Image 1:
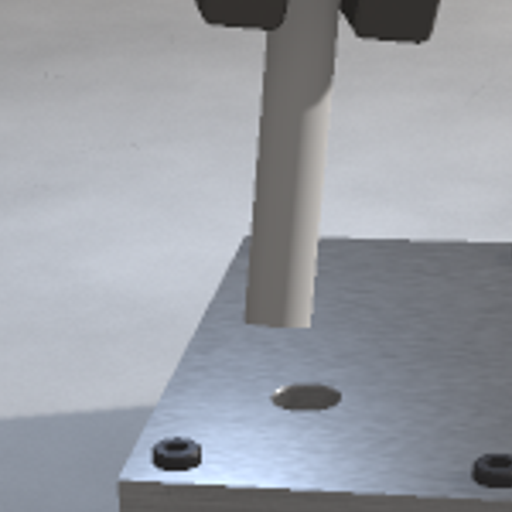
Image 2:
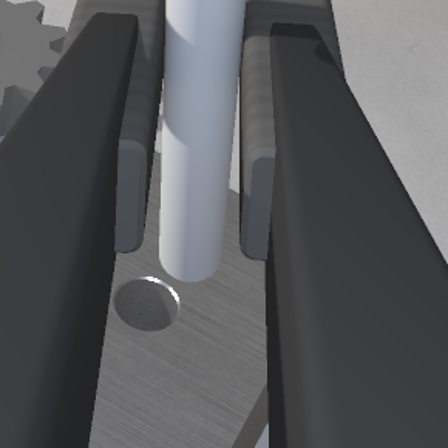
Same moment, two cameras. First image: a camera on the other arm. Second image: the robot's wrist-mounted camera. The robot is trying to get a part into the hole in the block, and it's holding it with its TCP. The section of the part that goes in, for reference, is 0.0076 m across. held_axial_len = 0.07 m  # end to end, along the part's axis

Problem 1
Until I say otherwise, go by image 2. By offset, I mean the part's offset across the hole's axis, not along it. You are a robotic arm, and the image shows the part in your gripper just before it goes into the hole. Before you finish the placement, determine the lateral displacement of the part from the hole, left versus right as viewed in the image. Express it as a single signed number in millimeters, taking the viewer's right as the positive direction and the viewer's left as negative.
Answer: +4 mm

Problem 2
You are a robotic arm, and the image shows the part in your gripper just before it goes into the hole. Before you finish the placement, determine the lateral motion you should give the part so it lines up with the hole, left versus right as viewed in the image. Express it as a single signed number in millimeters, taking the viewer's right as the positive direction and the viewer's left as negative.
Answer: -4 mm

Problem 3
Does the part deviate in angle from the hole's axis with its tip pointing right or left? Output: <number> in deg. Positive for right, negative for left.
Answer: 7.0

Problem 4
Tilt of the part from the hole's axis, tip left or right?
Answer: right

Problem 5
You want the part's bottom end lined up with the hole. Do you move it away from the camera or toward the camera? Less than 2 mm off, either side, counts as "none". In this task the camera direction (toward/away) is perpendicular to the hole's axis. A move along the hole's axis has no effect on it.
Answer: none

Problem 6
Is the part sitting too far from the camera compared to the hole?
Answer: Yes

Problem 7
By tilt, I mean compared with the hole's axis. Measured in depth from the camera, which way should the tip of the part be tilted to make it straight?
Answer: Toward the camera

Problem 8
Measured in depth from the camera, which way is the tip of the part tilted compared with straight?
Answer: Away from the camera
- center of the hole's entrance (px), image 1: (306, 397)
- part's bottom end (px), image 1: (277, 324)
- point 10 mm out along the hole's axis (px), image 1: (306, 313)
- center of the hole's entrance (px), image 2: (146, 303)
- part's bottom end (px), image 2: (190, 252)
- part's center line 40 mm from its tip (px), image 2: (204, 29)
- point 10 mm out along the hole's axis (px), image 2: (162, 244)
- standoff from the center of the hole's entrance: 9 mm
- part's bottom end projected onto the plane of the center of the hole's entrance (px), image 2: (175, 306)
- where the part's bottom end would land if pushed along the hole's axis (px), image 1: (277, 401)
